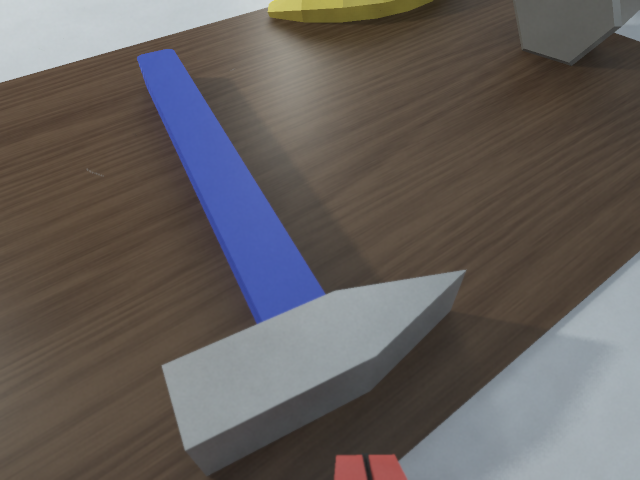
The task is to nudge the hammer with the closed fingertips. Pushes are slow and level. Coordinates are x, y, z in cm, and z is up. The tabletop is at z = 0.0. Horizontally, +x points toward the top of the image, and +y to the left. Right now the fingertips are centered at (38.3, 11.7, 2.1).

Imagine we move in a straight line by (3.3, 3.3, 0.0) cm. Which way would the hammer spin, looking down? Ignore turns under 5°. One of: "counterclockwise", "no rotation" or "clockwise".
clockwise

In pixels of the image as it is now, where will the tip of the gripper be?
(251, 351)

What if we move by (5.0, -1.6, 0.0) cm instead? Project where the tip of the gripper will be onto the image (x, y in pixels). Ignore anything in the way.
(403, 303)
